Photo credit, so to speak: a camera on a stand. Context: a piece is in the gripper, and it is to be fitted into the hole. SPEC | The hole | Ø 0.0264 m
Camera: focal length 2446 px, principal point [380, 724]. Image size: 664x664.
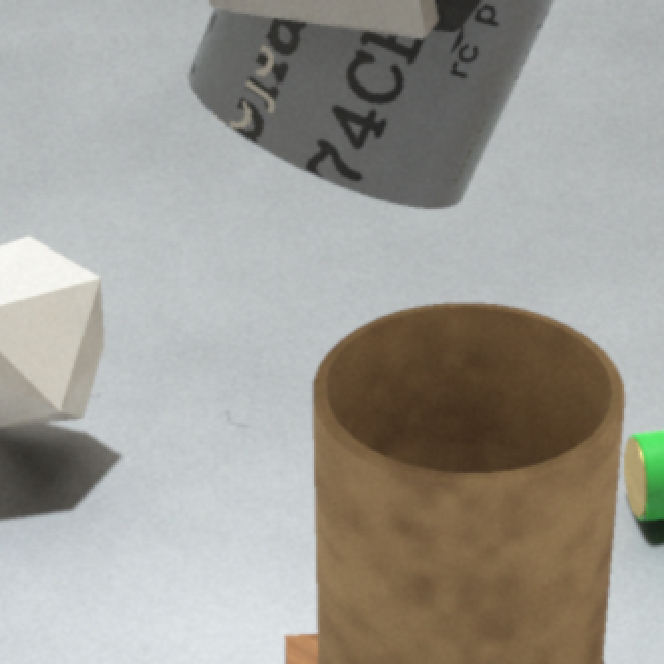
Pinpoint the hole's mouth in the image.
[468, 386]
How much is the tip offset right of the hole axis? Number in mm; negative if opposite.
-13
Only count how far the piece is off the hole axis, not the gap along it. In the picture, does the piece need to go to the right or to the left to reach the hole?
It needs to go to the right.
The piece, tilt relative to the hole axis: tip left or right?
Left
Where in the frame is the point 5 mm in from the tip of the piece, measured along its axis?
[348, 85]
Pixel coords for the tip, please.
[325, 138]
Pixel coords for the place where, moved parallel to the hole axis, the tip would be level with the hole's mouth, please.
[329, 363]
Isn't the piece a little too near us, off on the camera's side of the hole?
No
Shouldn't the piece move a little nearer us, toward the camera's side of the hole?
Yes
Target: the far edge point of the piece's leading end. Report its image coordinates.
[317, 93]
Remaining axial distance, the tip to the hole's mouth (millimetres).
23 mm
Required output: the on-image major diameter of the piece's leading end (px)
300 px
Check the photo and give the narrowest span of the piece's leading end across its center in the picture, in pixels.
79 px
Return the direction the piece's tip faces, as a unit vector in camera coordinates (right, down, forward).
[-0.40, 0.80, 0.45]
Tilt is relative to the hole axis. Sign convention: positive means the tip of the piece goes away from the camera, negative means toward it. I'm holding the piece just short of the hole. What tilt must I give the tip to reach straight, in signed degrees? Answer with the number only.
14
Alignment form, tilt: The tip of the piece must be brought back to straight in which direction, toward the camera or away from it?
The tip must be brought back 14° away from the camera.
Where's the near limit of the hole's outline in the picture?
[471, 473]
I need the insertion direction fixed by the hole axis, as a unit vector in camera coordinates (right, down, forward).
[0.00, 0.73, 0.68]
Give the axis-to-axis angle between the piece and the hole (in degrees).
27°
